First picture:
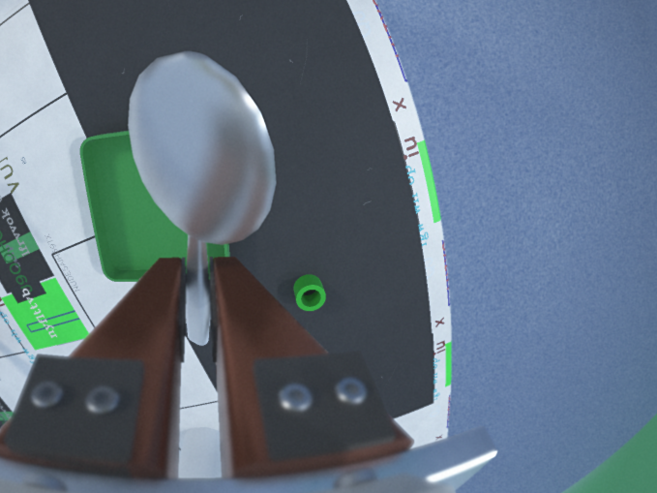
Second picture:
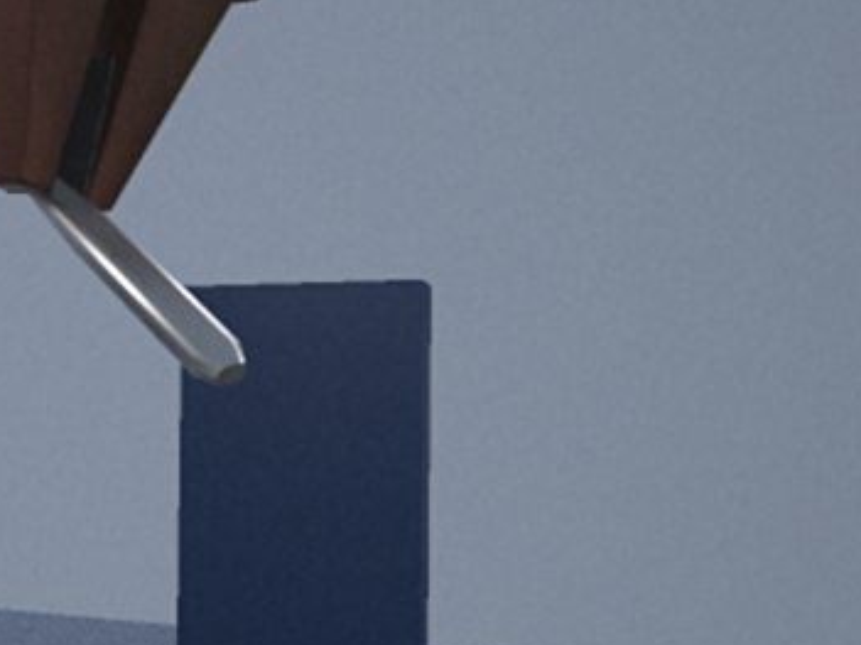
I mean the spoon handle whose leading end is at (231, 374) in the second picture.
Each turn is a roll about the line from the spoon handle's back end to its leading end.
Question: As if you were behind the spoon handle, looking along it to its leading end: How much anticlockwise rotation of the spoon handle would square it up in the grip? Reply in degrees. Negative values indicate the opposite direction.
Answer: +31
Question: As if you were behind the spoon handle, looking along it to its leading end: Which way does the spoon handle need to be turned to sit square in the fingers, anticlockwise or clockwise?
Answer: Anticlockwise
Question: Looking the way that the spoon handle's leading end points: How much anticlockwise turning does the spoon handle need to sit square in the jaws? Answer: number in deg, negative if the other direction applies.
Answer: +31
